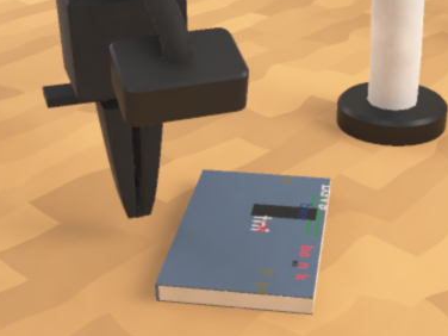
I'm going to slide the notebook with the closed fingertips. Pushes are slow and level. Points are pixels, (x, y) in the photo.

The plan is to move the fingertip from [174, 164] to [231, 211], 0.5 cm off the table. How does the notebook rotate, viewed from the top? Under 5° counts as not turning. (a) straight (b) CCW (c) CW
c
